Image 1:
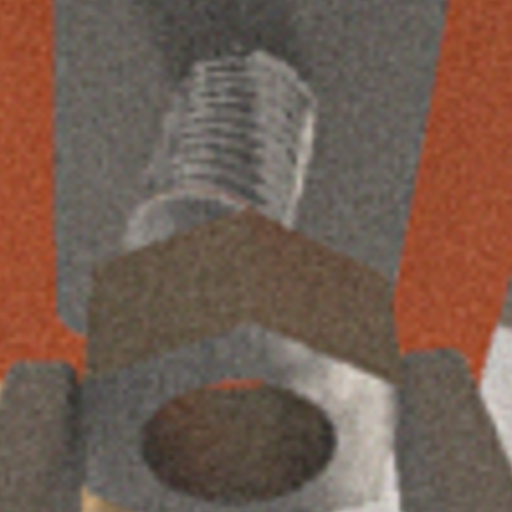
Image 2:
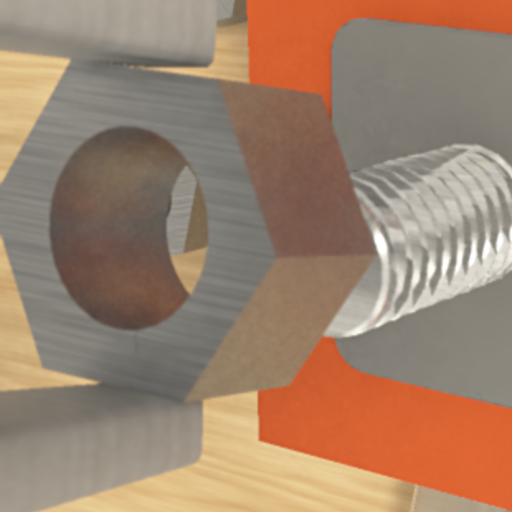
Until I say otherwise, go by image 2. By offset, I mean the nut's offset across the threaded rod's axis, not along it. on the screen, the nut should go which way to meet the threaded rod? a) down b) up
a
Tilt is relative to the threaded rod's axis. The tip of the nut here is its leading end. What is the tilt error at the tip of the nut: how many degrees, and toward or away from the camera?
7° away from the camera
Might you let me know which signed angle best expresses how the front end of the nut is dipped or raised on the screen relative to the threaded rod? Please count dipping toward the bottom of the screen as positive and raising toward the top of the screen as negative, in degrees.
+10°
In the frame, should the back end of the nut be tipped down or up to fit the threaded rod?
down
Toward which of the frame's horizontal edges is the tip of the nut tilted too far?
Toward the bottom edge
